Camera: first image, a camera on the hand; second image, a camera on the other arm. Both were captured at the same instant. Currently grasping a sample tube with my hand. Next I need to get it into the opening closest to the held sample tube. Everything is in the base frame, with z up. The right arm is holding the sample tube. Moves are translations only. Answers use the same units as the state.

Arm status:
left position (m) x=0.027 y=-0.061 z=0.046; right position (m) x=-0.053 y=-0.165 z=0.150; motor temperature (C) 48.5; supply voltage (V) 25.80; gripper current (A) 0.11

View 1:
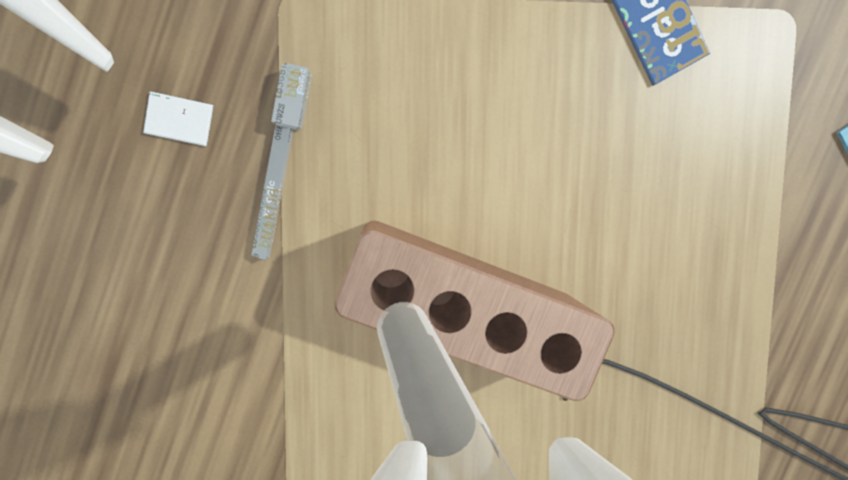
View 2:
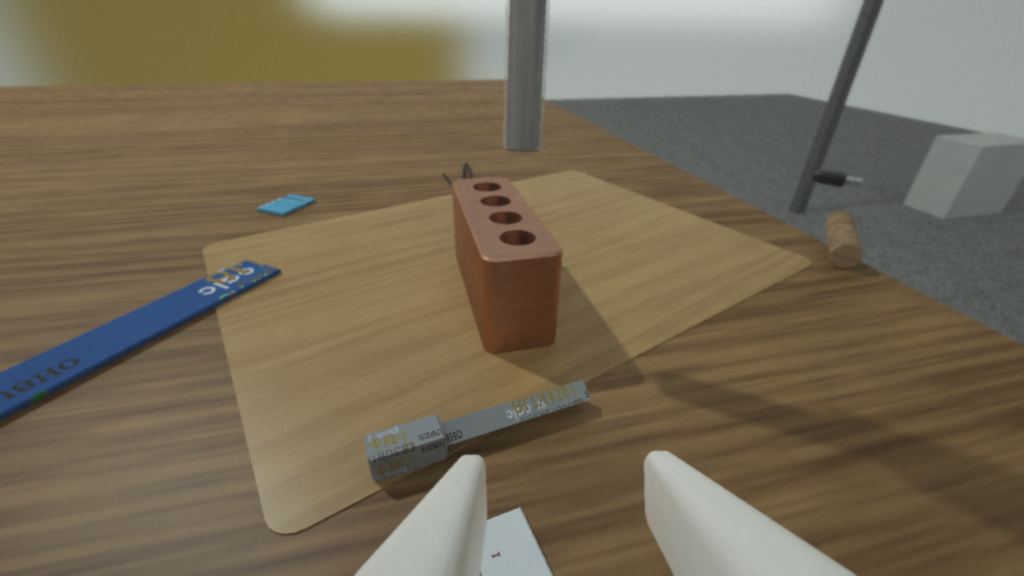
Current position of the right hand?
x=-0.053 y=-0.165 z=0.150
